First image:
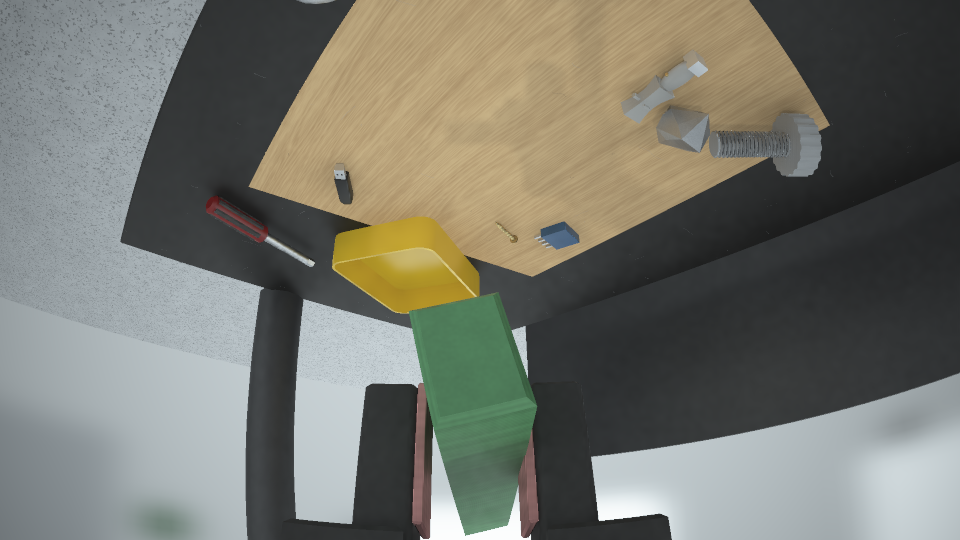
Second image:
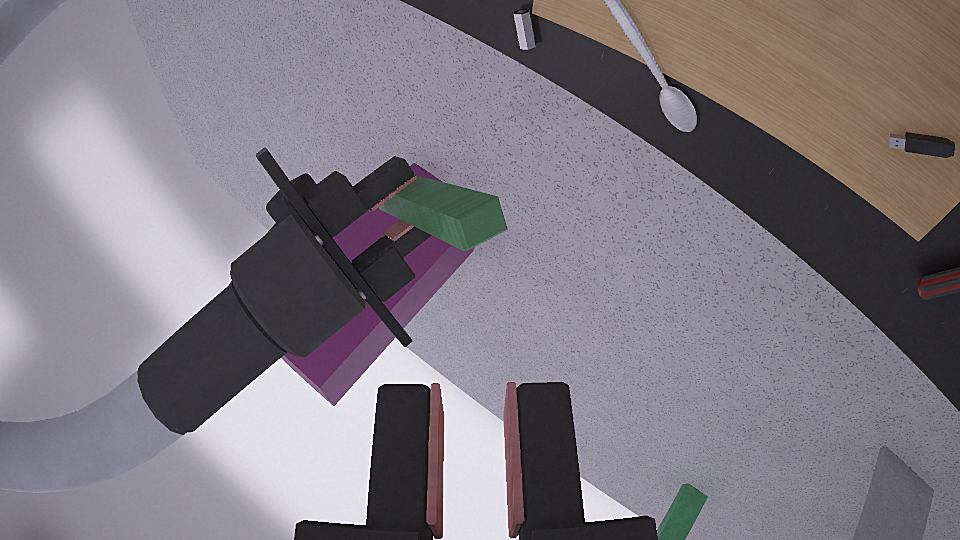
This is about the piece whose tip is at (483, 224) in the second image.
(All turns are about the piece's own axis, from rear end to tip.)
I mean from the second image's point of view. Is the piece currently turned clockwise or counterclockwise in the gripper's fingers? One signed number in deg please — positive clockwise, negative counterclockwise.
+13

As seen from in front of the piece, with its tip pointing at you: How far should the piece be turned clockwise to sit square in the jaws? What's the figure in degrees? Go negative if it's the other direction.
-13
